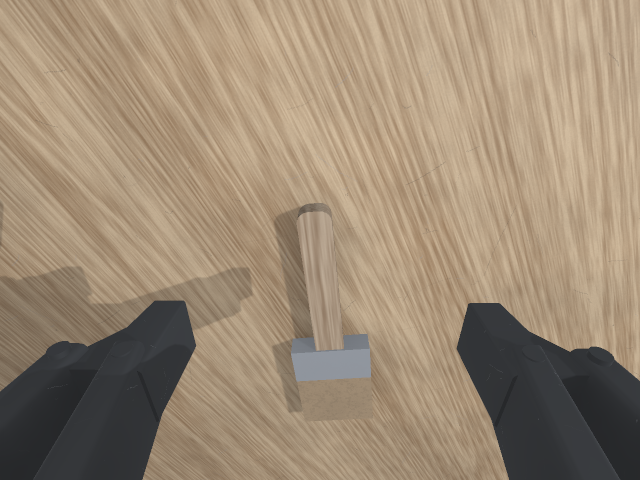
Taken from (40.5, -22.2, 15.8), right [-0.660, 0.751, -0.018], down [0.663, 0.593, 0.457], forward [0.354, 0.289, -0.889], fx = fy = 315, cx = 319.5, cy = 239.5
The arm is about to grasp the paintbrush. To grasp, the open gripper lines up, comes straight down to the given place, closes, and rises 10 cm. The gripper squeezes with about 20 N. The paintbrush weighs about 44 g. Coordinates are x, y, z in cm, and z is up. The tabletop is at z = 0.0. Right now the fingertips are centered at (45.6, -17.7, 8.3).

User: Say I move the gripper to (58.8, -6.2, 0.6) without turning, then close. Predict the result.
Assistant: The fingers miss it, and close on air.

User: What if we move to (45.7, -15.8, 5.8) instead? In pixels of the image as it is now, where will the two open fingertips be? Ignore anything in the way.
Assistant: (254, 304) and (465, 306)

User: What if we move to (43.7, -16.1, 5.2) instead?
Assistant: (280, 263) and (496, 264)

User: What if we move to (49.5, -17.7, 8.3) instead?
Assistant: (134, 387) and (370, 390)

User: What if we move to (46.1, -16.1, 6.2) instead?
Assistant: (241, 314) and (457, 316)

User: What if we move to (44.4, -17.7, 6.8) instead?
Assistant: (226, 274) and (474, 275)

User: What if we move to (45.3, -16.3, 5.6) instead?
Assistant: (252, 290) and (464, 292)
